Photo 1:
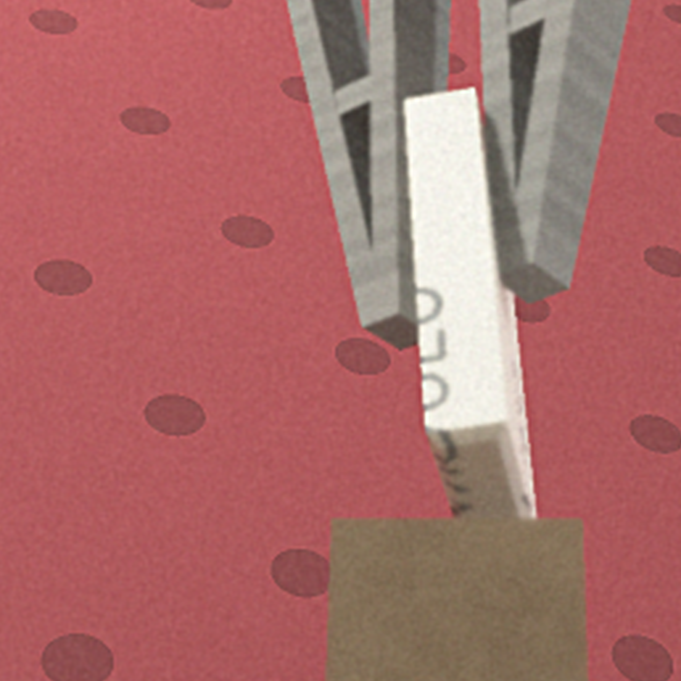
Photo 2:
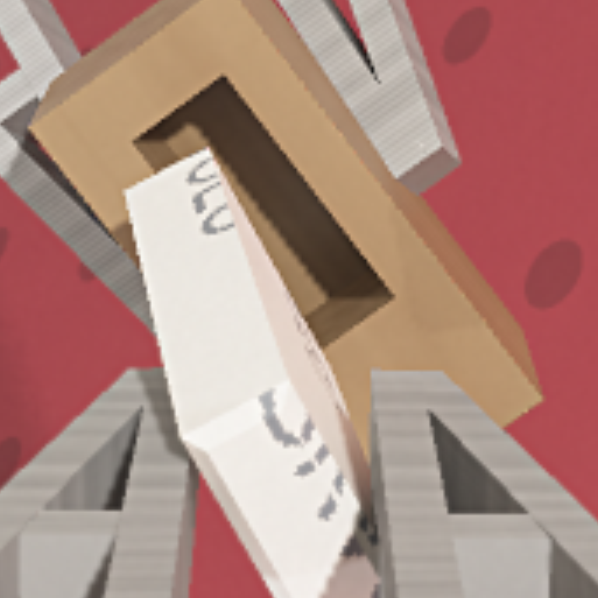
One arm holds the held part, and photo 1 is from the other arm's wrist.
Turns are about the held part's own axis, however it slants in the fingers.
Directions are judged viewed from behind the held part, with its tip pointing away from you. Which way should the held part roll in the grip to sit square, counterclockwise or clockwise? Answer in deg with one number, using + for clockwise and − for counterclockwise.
27.2
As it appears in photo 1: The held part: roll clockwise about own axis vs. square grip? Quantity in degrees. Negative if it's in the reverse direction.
27.2
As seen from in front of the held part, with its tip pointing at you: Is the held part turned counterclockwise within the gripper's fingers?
no
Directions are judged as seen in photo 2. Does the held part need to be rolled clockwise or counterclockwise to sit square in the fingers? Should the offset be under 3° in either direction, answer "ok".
clockwise
